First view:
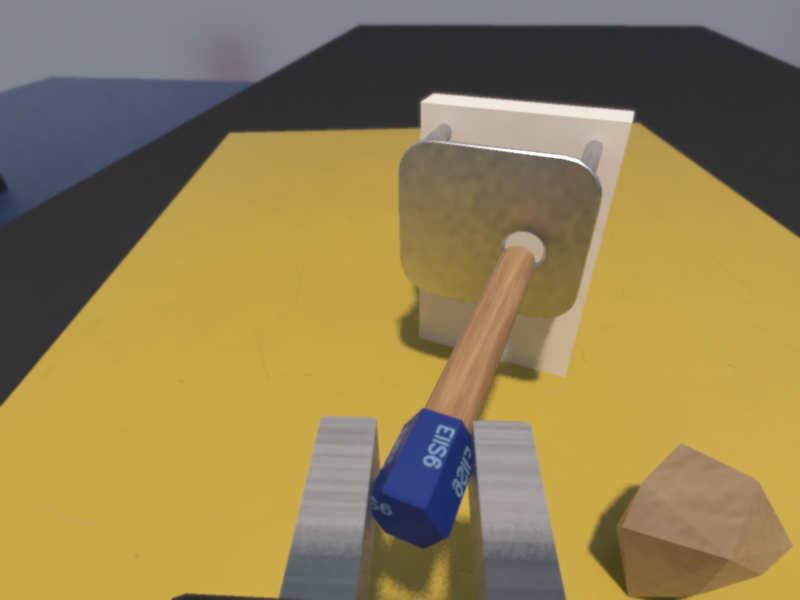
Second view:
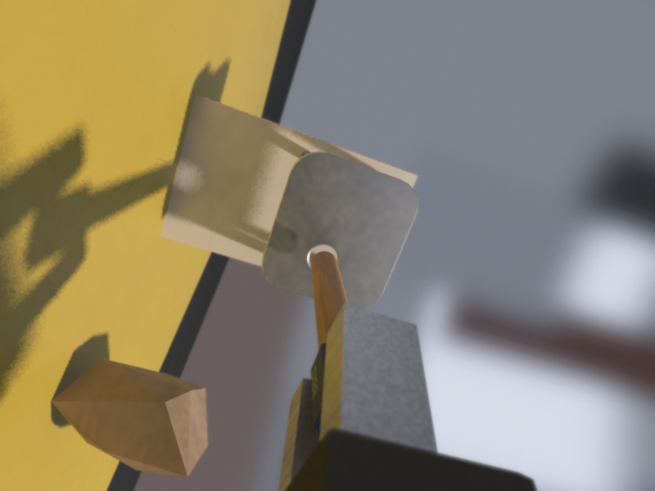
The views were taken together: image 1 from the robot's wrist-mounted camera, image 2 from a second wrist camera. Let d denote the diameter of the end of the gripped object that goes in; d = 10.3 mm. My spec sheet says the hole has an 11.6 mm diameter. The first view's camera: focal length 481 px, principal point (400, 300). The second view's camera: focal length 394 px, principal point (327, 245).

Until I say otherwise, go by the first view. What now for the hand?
It's lined up and straight, so slide it straight in.
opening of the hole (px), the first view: (522, 250)
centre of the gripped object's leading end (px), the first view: (517, 261)
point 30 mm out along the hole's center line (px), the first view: (497, 308)
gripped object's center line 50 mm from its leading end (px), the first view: (465, 379)
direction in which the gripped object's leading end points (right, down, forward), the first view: [0.40, -0.55, 0.73]
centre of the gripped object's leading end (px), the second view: (323, 263)
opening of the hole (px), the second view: (323, 259)
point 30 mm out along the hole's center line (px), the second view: (329, 289)
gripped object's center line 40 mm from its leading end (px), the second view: (332, 312)
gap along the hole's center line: 6.2 mm
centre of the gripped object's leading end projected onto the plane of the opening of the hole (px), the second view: (322, 258)
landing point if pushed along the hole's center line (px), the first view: (522, 251)
